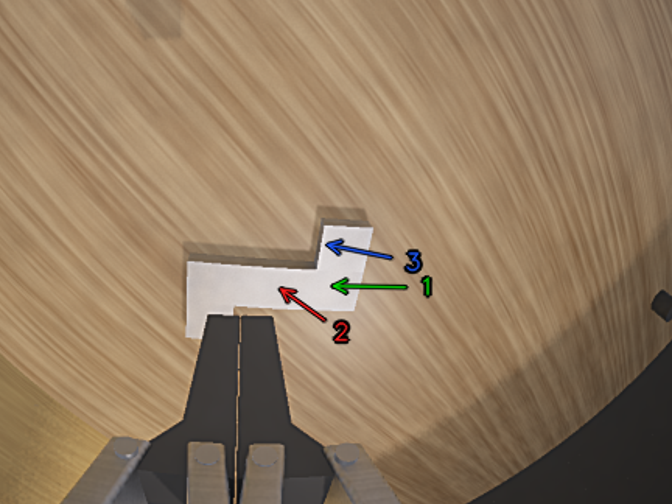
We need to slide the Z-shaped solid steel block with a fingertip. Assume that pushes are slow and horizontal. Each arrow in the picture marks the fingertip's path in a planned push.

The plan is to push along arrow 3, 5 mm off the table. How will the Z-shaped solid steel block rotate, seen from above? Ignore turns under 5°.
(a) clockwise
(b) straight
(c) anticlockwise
c
